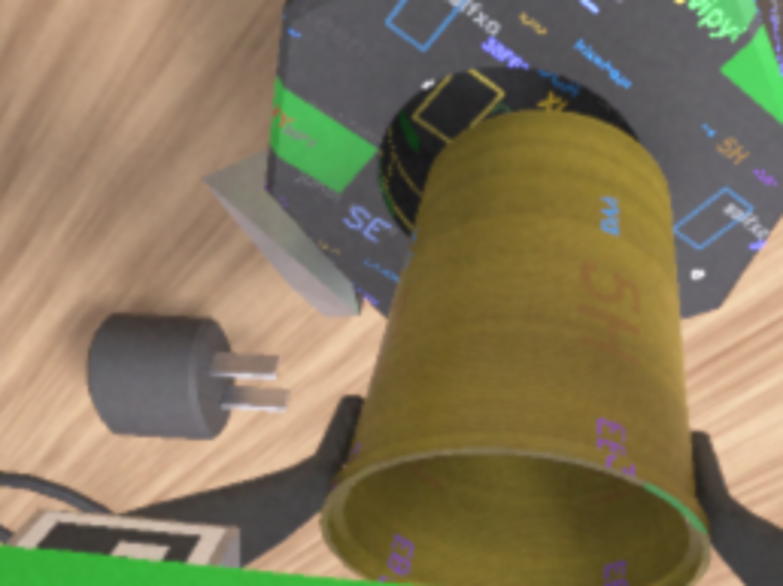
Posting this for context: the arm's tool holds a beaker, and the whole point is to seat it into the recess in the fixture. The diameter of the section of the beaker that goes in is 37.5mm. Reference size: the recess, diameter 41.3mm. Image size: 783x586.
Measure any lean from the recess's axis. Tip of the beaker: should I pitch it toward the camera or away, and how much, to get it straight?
Away, 4°
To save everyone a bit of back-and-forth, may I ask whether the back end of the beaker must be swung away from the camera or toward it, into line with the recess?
Toward
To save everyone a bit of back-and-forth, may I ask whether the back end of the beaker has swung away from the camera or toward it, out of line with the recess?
Away
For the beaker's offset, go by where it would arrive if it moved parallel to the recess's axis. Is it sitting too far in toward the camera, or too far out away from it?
Too far out away from it
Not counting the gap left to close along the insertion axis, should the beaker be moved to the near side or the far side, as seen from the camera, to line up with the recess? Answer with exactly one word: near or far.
near
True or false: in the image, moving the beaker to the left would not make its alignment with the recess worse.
True
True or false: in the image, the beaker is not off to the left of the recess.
True
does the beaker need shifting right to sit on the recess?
no
